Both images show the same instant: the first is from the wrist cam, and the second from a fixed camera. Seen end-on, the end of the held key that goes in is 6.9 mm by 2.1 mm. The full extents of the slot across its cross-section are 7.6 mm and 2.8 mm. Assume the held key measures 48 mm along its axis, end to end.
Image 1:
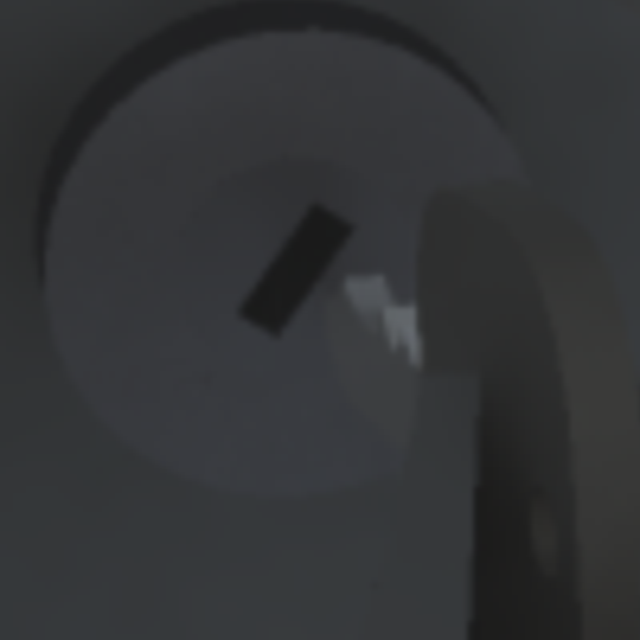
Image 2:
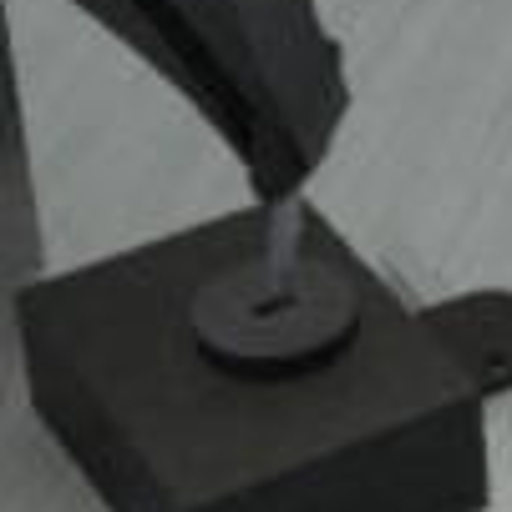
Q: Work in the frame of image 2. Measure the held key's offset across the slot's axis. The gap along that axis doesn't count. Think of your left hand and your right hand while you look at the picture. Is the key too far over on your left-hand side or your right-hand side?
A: It's too far over on the right-hand side.
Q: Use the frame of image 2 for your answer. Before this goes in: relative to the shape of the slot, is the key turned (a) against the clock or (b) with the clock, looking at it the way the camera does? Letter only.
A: a
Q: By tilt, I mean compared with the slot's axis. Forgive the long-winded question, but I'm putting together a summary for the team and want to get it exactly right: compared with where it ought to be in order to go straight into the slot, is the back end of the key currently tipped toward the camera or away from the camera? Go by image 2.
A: Away
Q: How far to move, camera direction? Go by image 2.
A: 2.3 mm away from the camera.
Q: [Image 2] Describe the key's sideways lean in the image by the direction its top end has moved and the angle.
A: Right, 9.5°
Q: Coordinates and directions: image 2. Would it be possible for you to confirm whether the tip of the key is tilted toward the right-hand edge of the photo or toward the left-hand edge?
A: It is tilted toward the left-hand edge.
